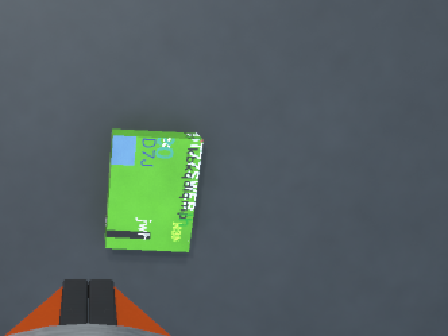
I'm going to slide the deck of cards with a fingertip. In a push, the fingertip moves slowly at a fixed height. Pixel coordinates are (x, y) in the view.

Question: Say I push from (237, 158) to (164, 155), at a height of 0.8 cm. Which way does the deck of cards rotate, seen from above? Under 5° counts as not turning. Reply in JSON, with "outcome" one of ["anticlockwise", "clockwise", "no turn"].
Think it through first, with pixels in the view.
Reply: In the view, it goes mostly left.
The center of mass is at (150, 191).
The push's line passes above the center of mass.
Pushing left, above the center of mass, turns it counterclockwise.
Answer: {"outcome": "anticlockwise"}
